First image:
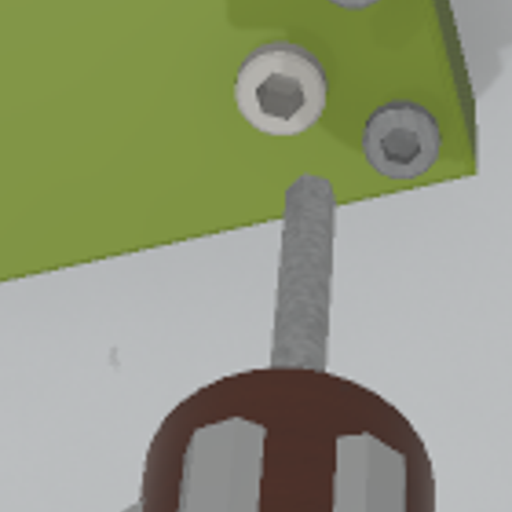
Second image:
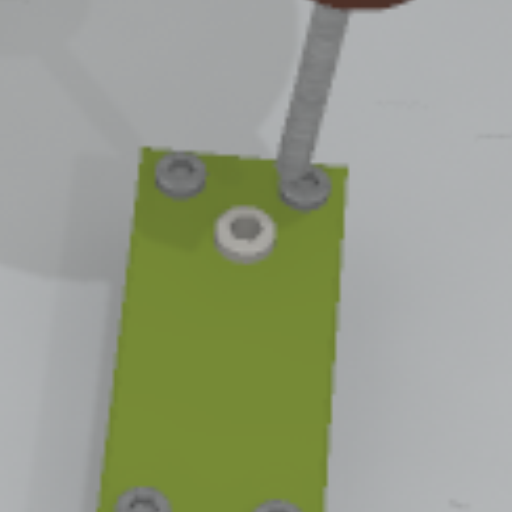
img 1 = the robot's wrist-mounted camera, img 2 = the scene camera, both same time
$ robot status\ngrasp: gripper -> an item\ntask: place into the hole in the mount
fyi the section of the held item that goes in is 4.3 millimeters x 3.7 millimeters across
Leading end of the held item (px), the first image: (311, 193)
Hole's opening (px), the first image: (280, 96)
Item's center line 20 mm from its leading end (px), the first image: (301, 328)
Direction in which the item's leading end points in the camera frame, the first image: [0.00, -0.67, 0.74]
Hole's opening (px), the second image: (245, 227)
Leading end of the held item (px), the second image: (291, 170)
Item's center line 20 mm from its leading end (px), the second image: (318, 62)
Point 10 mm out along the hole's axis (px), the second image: (251, 176)
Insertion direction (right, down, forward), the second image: [-0.03, 0.52, 0.86]
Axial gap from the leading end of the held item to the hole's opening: 0.0098 m
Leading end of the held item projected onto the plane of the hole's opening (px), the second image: (284, 220)
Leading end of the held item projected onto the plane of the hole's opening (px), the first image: (315, 142)
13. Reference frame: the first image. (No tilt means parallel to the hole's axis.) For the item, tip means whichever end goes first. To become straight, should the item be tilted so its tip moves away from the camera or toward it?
It should be tilted so its tip moves away from the camera.
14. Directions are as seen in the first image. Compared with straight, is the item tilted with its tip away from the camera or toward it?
It's tilted with its tip toward the camera.
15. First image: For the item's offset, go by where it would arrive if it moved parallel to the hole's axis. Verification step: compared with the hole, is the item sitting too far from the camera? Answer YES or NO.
YES
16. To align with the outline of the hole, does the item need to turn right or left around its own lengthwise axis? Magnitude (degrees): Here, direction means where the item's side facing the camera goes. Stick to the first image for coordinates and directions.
0°
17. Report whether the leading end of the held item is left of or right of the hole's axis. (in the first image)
Right
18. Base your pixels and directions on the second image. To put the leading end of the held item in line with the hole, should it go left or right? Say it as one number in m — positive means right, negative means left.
-0.0047
